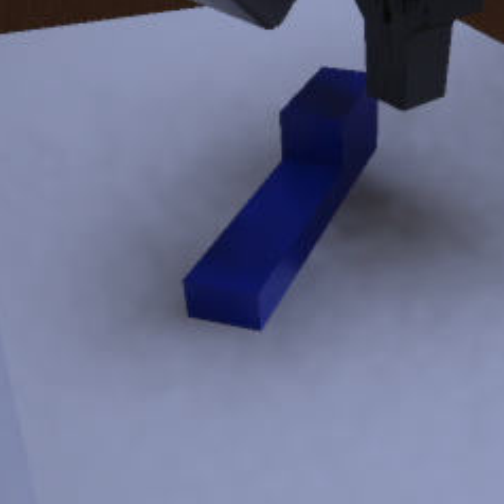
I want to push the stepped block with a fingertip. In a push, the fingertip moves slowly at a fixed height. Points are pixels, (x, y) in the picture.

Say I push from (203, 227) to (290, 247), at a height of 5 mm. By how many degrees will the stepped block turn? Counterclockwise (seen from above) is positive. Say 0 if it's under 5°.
28

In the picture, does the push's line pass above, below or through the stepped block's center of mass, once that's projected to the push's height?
Below it

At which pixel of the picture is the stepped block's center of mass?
(309, 170)

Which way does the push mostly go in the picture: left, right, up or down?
right
